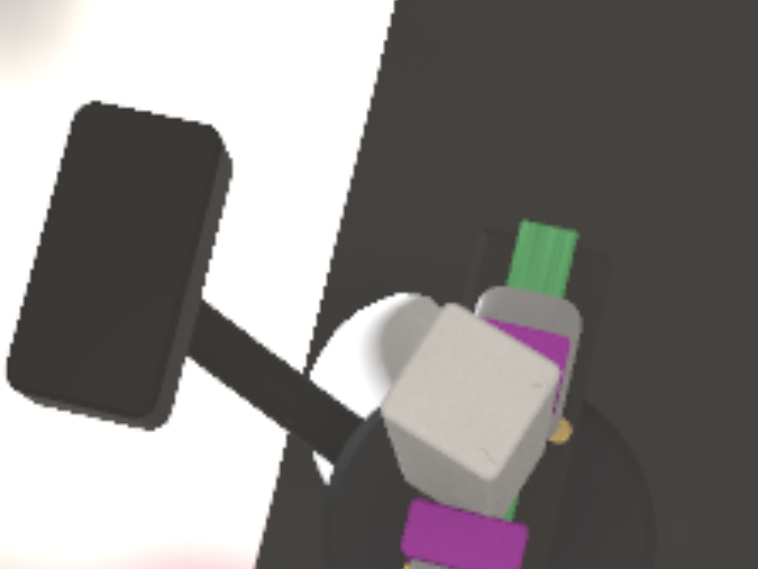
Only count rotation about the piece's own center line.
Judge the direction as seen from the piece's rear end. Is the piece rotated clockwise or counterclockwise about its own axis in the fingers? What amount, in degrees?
Counterclockwise, 19°
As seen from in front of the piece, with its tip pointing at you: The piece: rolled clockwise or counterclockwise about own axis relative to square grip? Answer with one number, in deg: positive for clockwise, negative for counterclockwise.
19
